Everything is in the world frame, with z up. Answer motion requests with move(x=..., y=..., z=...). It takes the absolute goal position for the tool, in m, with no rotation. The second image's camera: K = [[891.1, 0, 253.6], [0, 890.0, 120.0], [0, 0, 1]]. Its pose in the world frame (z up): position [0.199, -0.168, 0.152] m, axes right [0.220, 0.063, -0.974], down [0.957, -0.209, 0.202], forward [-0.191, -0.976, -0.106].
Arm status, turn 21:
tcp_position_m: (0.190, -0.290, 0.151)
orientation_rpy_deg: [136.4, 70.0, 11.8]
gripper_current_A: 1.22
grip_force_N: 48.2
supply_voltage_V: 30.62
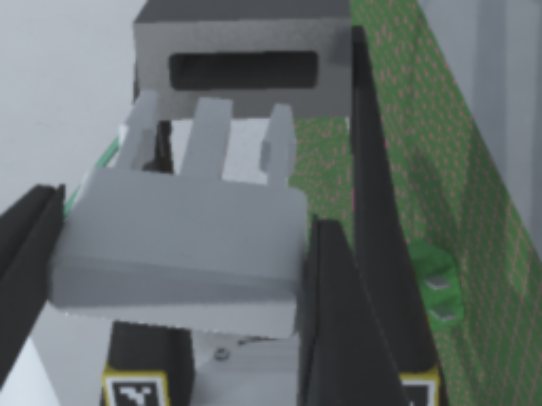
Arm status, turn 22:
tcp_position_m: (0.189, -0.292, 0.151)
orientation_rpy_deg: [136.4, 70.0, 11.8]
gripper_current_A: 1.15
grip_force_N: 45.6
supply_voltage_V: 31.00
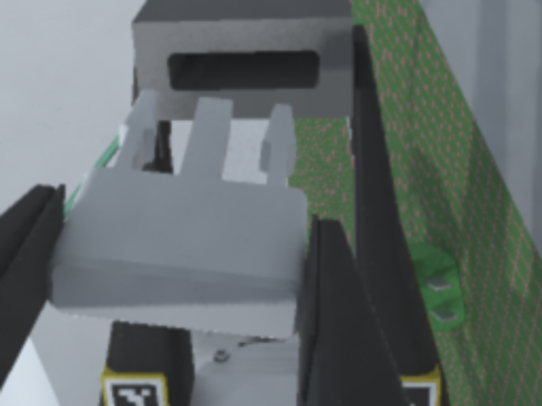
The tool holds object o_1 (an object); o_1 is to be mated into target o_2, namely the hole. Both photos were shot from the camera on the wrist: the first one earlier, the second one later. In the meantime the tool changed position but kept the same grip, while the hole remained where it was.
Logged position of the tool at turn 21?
(0.190, -0.290, 0.151)
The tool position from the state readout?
(0.189, -0.292, 0.151)
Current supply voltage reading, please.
31.00 V
